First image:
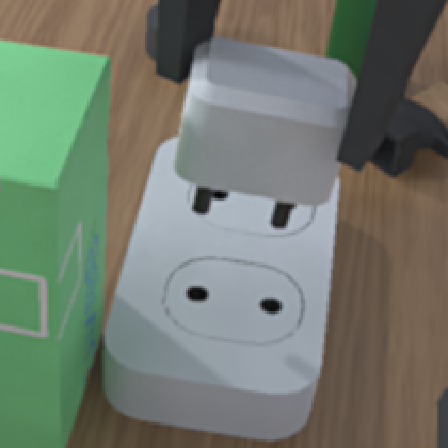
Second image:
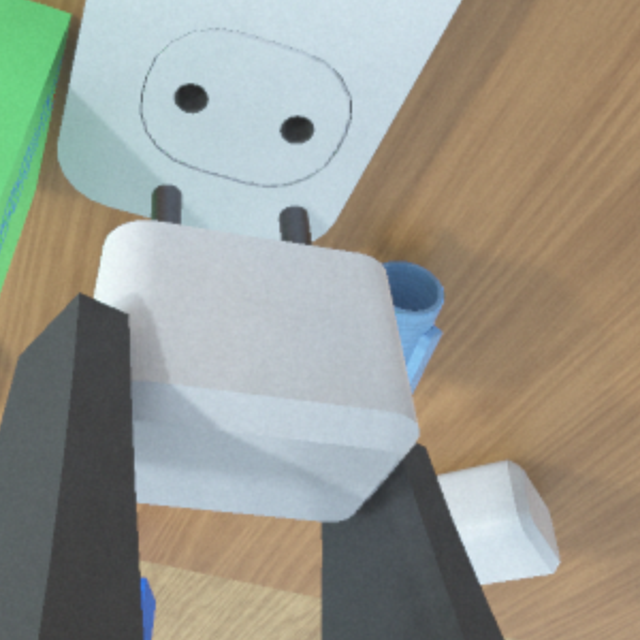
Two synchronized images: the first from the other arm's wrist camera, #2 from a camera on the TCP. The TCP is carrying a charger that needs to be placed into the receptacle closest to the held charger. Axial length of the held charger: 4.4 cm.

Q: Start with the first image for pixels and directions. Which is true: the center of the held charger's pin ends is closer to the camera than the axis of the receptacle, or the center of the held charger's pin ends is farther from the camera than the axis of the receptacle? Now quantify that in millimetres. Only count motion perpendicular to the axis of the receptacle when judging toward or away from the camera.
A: farther, 2.1 mm
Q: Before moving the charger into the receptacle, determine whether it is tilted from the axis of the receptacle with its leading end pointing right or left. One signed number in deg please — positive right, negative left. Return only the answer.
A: -5
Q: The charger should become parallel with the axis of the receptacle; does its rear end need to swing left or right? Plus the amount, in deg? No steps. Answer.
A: left, 5 degrees
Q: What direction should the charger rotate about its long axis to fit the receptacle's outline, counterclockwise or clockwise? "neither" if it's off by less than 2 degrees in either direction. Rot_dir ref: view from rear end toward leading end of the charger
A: clockwise
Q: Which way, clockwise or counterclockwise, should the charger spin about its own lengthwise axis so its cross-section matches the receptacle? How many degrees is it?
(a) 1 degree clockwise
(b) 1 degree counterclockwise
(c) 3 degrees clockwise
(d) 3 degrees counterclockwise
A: c
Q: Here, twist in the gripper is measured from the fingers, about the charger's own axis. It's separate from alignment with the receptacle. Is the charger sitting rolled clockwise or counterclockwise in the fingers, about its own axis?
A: counterclockwise
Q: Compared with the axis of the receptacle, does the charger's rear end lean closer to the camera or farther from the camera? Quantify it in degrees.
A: closer, 1 degree
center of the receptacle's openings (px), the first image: [234, 299]
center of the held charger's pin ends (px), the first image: [239, 217]
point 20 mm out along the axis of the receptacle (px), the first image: [242, 243]
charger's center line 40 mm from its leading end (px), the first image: [274, 86]
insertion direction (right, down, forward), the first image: [-0.05, 0.79, 0.62]
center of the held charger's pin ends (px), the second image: [231, 203]
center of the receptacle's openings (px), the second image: [244, 114]
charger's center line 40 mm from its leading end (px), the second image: [241, 444]
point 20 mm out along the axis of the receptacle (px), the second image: [238, 189]
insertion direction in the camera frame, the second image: [0.09, -0.73, 0.68]
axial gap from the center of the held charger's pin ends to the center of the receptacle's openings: 26.2 mm
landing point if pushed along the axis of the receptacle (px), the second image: [239, 101]
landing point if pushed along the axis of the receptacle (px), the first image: [229, 292]
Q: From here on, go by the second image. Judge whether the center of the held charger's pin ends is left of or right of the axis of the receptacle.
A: left
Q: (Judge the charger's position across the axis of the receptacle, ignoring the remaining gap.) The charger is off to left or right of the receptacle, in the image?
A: Left
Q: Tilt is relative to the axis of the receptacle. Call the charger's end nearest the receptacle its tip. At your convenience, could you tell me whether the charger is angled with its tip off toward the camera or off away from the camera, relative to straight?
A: Toward
